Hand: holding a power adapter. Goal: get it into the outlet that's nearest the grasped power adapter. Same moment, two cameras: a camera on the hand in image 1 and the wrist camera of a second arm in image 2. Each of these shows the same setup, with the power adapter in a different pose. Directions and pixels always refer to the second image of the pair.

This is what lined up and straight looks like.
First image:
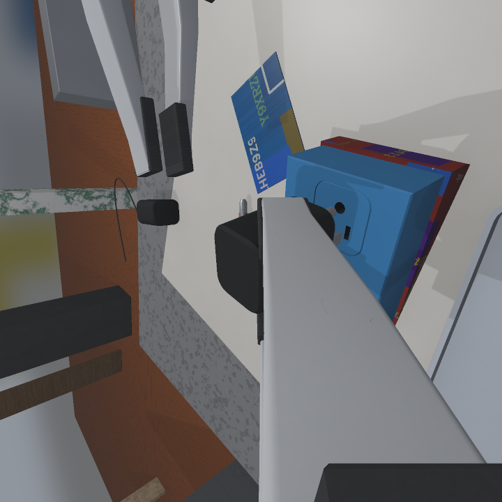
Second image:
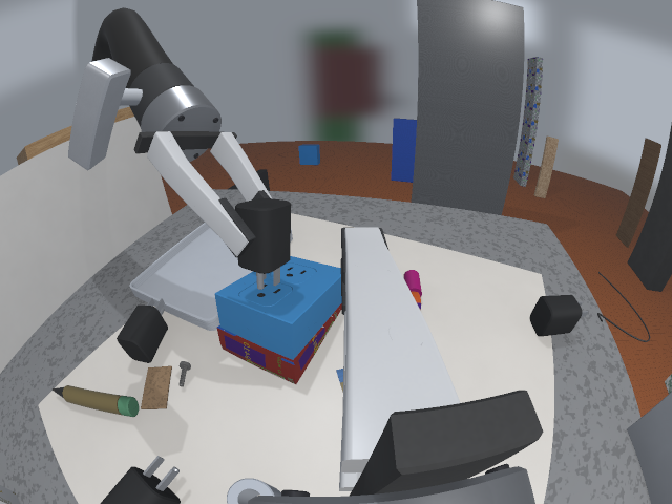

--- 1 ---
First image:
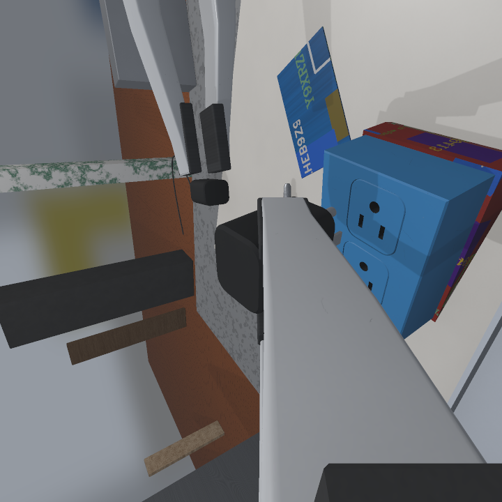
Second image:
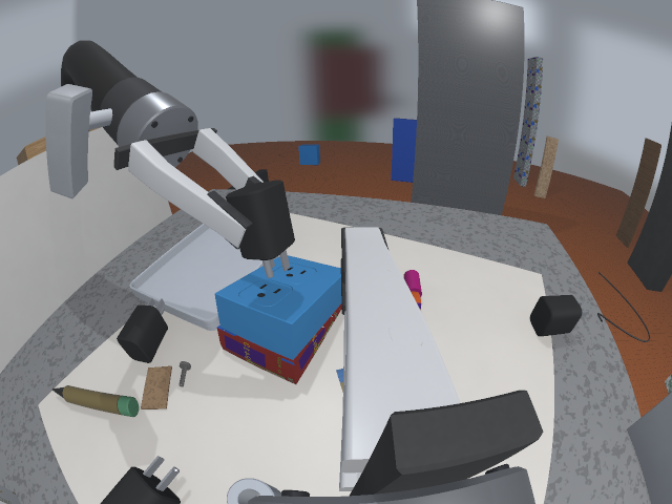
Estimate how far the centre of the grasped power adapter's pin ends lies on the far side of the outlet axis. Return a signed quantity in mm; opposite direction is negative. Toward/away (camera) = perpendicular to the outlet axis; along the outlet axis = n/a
-5.9
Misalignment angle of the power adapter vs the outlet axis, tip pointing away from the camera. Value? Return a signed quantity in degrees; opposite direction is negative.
1
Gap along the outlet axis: 17.9 mm

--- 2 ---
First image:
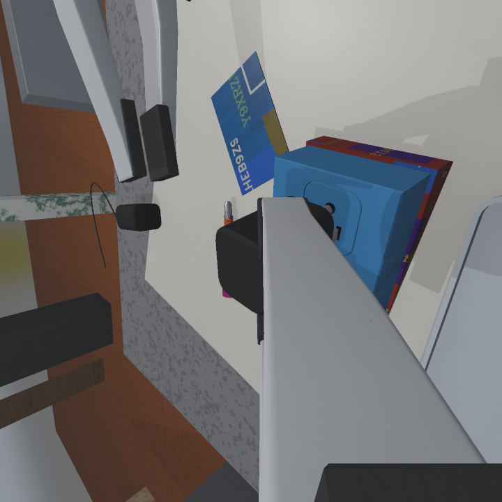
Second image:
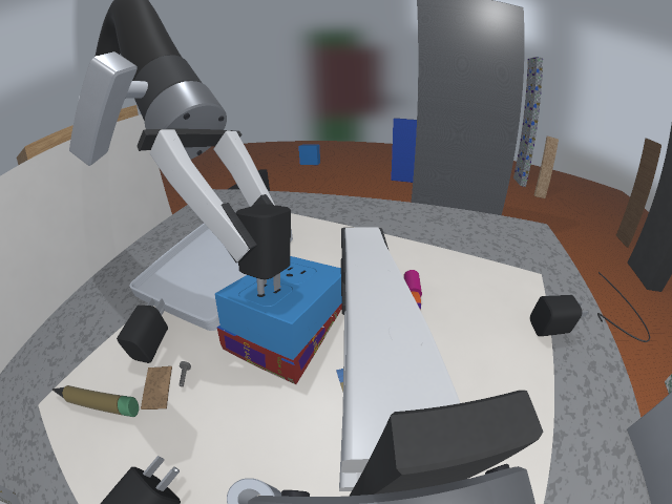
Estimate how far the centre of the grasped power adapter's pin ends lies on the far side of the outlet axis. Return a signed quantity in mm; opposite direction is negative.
0.1
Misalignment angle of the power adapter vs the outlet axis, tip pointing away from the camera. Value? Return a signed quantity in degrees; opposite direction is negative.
0
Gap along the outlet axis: 1.3 mm

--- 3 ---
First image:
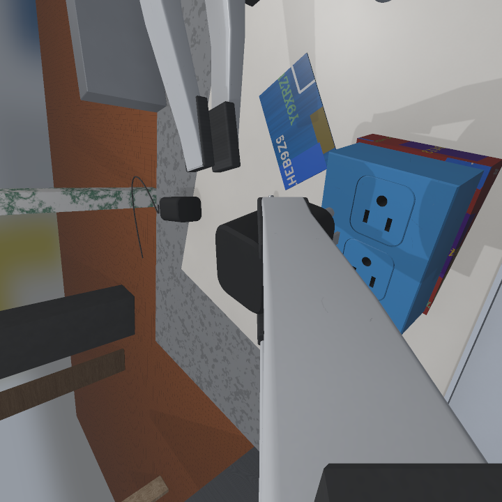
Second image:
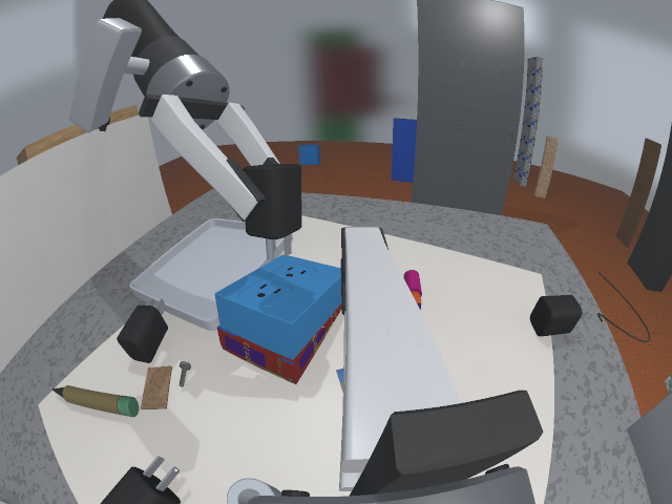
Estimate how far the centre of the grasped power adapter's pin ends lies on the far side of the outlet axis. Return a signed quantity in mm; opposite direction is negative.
-5.8
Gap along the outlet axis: 29.7 mm
